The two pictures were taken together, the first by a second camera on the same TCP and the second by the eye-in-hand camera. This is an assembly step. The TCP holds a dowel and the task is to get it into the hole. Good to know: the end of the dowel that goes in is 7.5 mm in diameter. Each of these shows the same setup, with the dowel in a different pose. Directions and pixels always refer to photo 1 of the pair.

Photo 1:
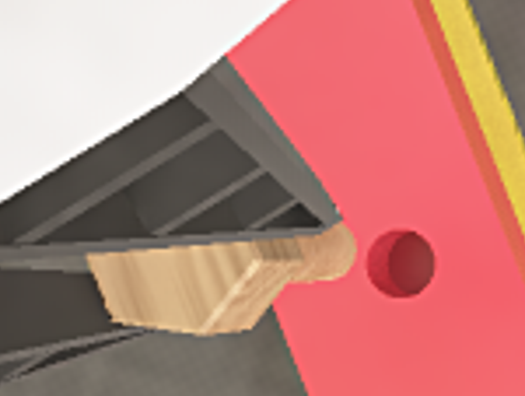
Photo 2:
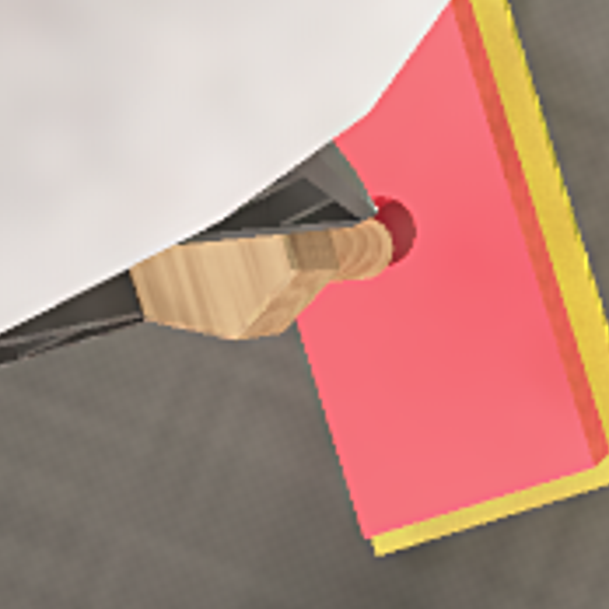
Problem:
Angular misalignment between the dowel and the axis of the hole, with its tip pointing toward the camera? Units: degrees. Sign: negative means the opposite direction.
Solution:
0
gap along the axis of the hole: 0.0156 m

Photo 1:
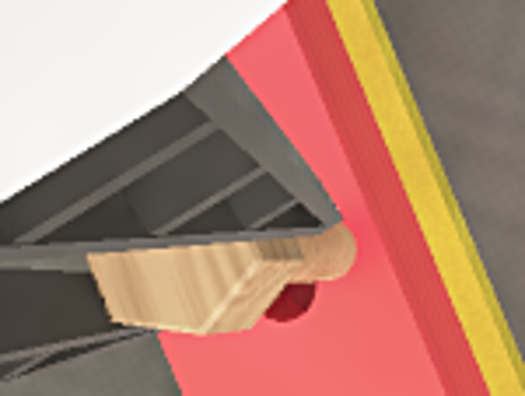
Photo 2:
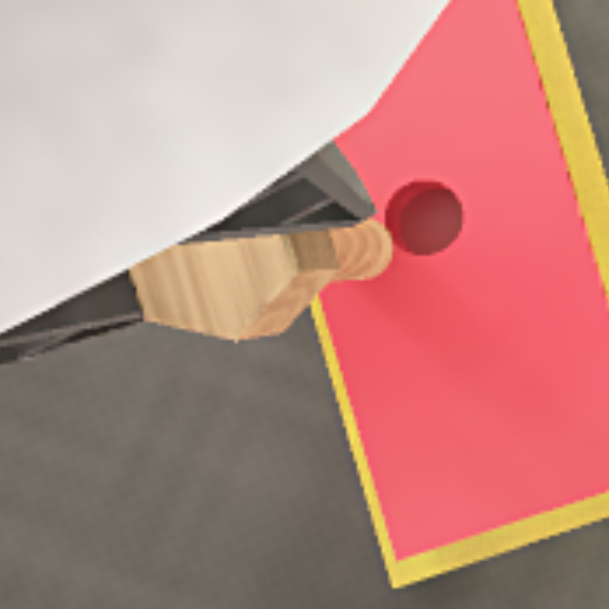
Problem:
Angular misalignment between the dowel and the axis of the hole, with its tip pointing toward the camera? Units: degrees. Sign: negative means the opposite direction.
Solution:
-8
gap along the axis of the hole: 0.0010 m

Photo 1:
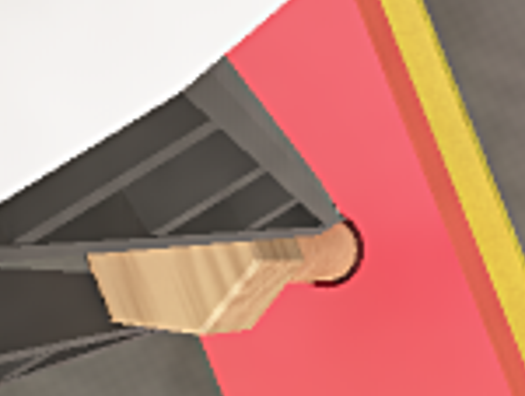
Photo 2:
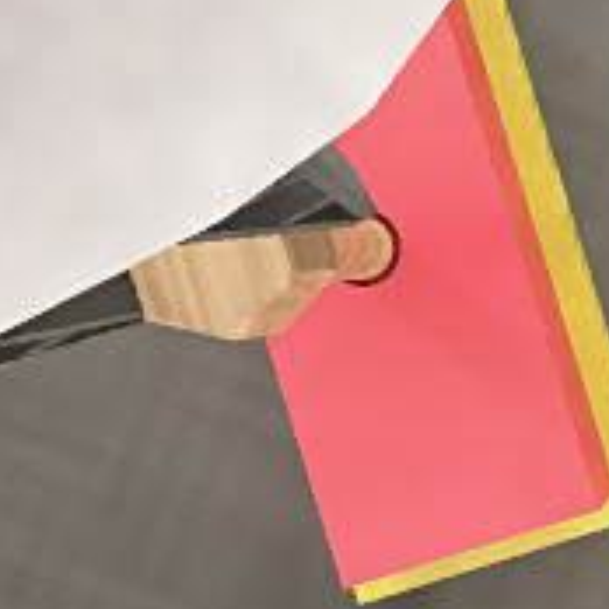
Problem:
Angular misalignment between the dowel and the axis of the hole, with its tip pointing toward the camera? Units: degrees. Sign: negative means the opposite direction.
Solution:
0
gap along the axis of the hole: 0.0002 m

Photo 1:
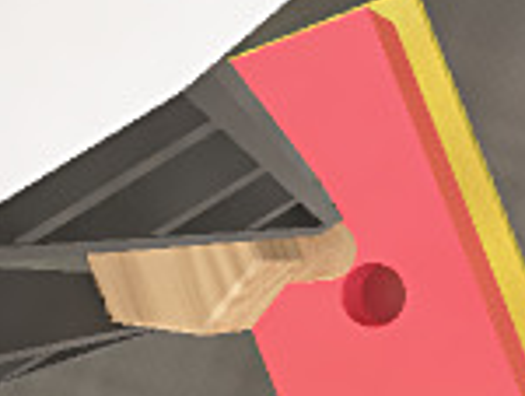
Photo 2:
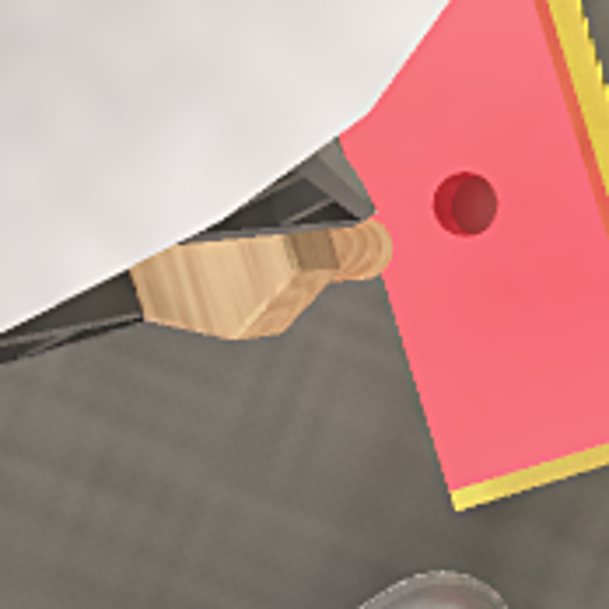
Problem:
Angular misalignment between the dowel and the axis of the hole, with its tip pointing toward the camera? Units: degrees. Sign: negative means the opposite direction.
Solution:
0
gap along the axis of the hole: 0.0264 m
